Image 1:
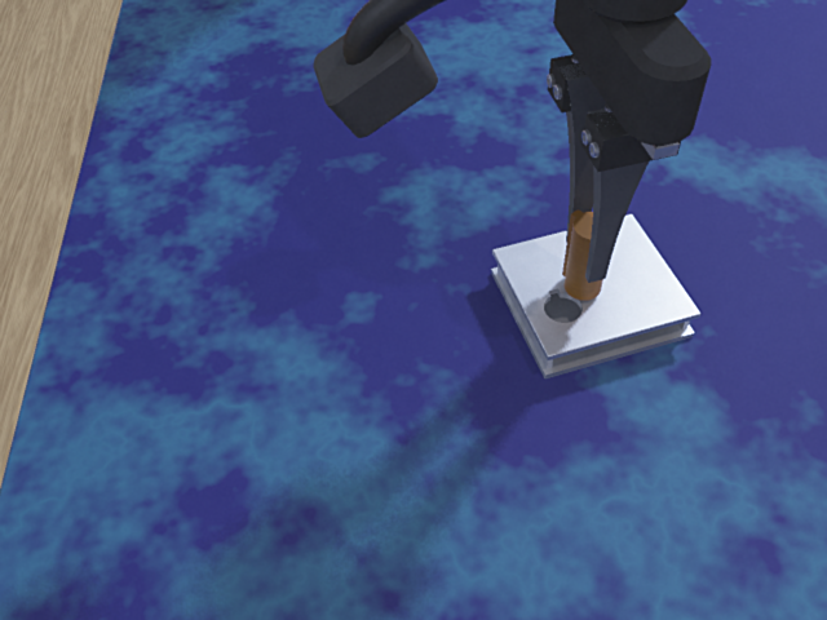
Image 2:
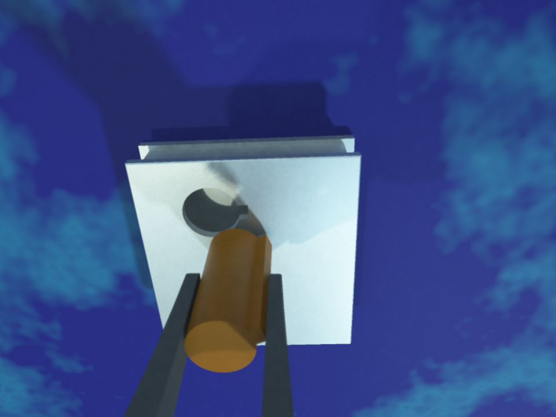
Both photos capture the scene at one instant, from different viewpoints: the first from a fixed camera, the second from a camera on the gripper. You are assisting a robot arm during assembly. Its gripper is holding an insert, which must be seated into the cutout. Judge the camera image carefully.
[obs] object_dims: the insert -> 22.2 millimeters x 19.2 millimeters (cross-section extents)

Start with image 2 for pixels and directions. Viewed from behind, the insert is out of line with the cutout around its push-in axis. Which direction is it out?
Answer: Counterclockwise
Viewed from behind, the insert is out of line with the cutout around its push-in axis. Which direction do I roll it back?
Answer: Clockwise
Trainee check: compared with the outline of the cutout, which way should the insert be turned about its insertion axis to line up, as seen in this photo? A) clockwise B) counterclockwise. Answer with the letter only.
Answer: A
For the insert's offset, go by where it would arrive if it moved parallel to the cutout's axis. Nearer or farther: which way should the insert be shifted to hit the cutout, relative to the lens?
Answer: Nearer
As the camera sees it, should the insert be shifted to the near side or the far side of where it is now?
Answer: the near side
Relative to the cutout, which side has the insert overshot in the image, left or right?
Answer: Right
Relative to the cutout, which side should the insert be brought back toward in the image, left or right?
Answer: Left
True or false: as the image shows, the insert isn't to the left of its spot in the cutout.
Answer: True
